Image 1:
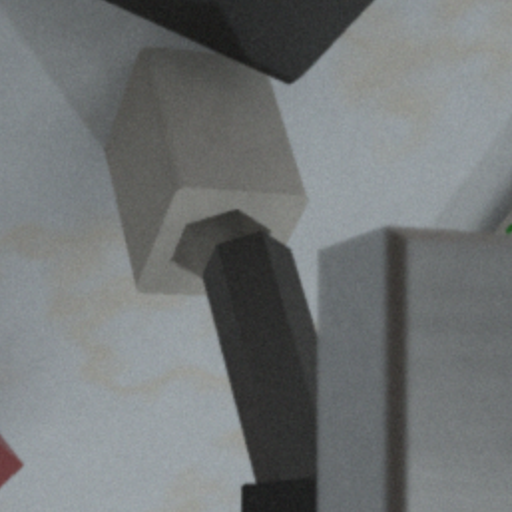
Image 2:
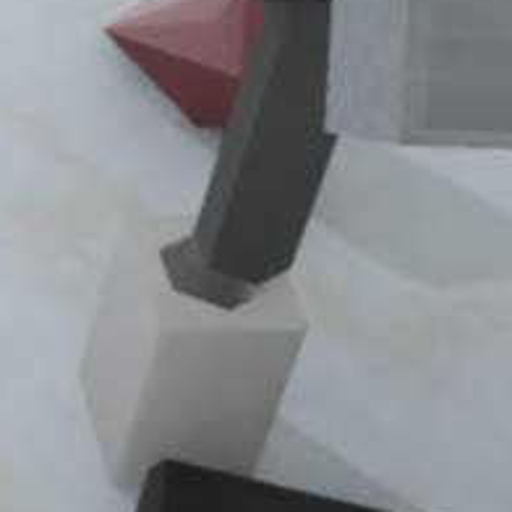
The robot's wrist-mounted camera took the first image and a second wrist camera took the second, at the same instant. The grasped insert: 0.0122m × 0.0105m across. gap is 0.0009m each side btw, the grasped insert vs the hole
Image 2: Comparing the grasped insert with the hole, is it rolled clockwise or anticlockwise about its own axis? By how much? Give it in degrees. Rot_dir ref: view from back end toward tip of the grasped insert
0°
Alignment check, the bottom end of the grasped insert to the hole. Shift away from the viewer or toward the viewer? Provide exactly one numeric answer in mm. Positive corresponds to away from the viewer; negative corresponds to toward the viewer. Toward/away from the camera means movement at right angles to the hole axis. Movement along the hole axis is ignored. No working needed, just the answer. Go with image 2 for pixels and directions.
4.8
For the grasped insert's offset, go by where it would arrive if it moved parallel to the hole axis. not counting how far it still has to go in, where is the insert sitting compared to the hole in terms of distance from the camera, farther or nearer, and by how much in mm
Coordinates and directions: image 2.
nearer, 4.8 mm
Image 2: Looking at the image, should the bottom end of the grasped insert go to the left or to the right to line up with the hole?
left
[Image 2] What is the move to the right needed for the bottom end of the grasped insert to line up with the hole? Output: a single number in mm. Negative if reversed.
-2.5
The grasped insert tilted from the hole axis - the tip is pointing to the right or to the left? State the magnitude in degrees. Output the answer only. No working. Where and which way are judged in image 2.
0°
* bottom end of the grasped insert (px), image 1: (246, 262)
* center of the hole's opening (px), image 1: (220, 245)
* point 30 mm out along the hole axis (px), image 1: (268, 424)
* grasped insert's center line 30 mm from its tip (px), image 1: (298, 449)
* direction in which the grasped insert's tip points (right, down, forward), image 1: [-0.18, -0.84, 0.52]
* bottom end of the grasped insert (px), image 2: (241, 251)
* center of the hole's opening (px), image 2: (213, 269)
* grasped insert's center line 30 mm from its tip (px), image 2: (312, 40)
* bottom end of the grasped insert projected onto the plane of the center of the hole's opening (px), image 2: (225, 300)
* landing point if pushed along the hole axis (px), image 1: (233, 218)
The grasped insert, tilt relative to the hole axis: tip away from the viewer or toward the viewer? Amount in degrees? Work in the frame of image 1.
0°
